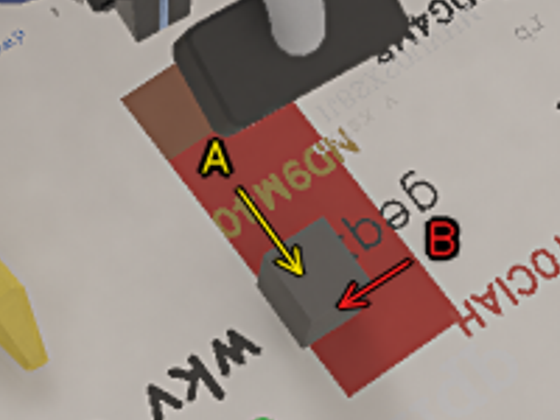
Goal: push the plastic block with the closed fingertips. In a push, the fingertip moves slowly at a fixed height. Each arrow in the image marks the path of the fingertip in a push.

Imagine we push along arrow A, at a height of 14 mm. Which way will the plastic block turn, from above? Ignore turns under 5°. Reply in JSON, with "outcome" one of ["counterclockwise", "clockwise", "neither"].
{"outcome": "neither"}
